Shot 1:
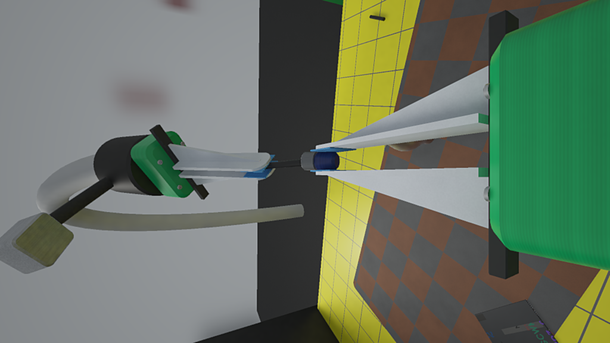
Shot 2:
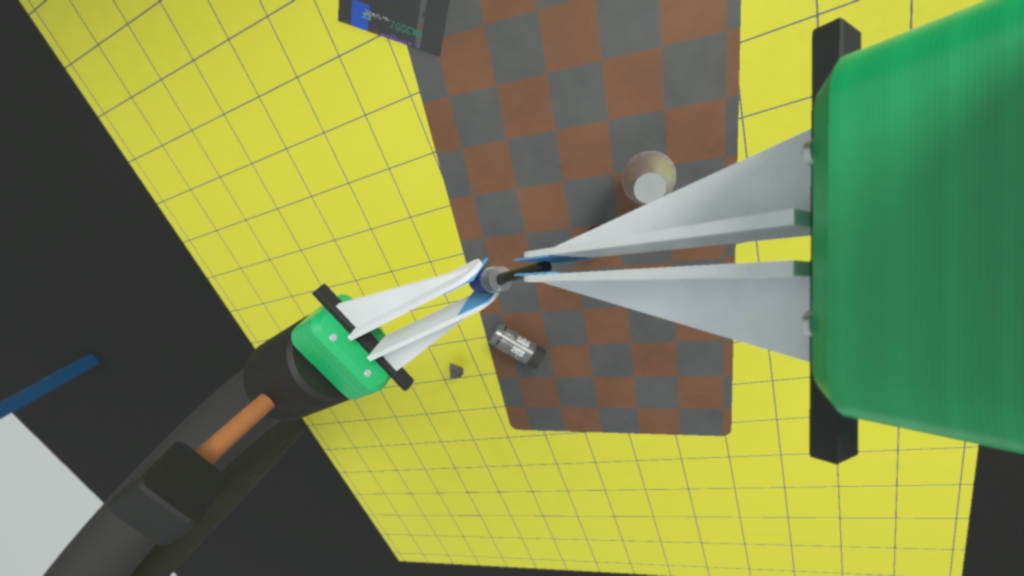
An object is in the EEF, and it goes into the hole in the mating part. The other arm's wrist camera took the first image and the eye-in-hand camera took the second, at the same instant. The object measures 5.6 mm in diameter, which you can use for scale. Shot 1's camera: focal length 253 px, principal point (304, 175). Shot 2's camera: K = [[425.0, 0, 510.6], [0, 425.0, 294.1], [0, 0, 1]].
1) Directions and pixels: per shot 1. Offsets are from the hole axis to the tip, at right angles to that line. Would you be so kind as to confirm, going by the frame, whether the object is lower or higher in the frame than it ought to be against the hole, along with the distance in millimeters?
Lower, 1.2 mm
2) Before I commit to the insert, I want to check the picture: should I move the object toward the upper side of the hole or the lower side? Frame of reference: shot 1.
Move it toward the upper side in the picture.
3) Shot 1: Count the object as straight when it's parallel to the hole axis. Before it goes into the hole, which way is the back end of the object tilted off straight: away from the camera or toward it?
The back end is tilted 4° away from the camera.
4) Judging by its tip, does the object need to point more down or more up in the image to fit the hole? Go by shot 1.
down
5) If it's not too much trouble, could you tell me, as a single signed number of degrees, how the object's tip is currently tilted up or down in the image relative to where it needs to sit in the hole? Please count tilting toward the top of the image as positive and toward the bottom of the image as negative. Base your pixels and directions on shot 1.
+5°
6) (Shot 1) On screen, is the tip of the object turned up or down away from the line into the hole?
up
